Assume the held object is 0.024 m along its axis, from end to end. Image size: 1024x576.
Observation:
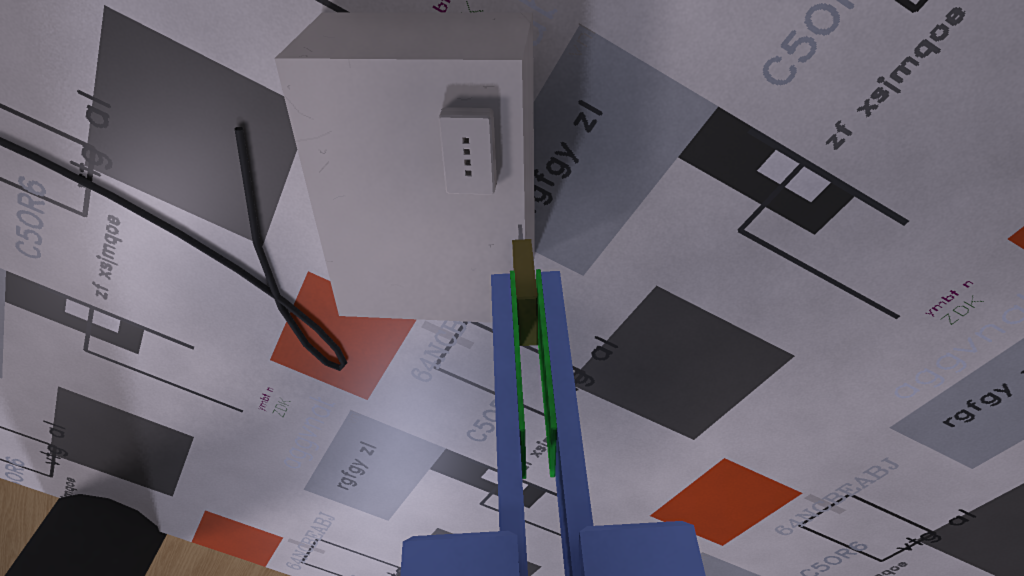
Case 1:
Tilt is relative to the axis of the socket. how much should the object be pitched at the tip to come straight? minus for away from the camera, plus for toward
+2°
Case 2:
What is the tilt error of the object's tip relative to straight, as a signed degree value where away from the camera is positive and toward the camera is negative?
+2°
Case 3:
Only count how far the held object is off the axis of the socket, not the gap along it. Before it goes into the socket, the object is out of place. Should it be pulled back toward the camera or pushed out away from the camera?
Pulled back
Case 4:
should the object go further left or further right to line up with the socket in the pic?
further left
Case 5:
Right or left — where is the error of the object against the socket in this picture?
Right
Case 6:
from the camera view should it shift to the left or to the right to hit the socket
to the left
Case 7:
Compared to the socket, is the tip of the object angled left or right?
Left.
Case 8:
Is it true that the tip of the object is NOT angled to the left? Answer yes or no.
no
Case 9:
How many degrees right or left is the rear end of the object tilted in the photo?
8° right.
